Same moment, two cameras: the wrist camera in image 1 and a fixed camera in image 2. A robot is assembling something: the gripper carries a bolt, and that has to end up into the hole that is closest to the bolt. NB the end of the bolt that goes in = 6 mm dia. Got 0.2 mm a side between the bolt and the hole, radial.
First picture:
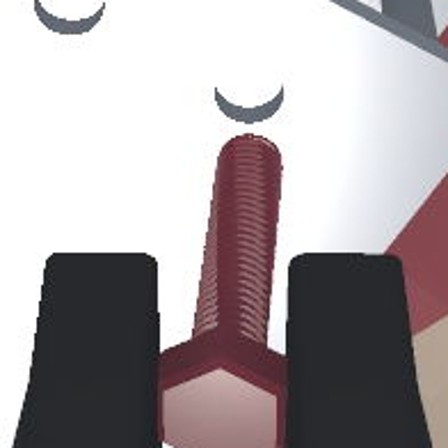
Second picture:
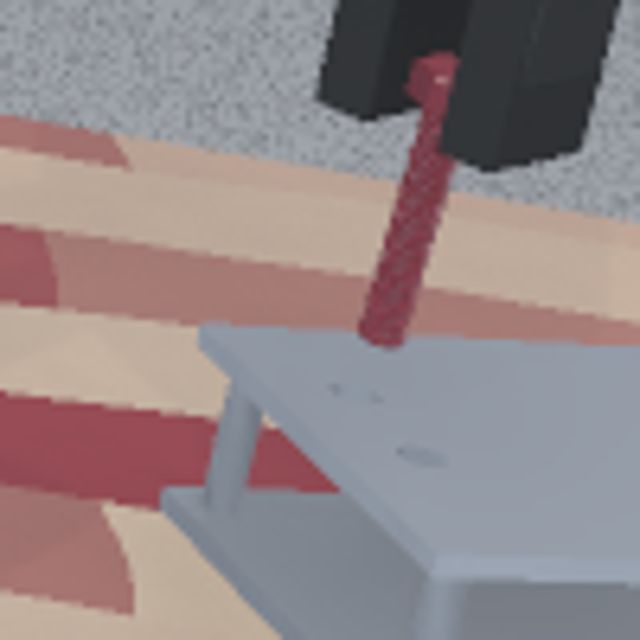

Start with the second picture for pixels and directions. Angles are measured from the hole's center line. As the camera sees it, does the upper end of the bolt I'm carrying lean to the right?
Yes
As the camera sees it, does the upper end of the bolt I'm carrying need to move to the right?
No
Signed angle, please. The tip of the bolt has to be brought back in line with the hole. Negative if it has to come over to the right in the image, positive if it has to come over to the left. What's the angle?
-2.5°
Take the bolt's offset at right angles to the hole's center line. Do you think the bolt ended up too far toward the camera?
No
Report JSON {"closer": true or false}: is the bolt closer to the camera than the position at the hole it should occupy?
{"closer": false}
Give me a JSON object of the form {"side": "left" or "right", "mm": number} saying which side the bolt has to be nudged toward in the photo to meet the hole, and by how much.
{"side": "left", "mm": 1}
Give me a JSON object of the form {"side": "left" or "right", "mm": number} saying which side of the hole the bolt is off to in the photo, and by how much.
{"side": "right", "mm": 1}
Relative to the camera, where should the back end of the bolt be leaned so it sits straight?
Away from the camera
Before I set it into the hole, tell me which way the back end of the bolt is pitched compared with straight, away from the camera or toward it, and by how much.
Toward the camera by 3.9°
